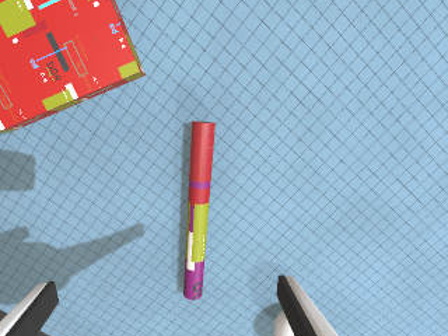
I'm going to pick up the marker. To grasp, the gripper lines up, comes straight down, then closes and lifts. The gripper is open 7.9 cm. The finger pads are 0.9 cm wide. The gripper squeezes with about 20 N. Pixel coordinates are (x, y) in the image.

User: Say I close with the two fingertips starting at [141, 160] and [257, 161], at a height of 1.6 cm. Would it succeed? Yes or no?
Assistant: No
